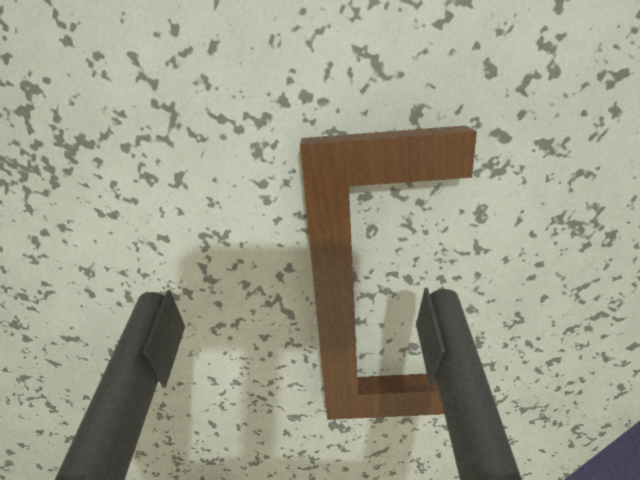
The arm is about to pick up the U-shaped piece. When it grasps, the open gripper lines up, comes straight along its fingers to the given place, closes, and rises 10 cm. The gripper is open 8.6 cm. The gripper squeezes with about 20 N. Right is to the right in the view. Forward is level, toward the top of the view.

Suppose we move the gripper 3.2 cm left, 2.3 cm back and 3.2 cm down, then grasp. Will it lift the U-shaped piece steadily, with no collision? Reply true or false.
false

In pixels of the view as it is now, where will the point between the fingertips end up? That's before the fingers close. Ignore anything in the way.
(235, 306)
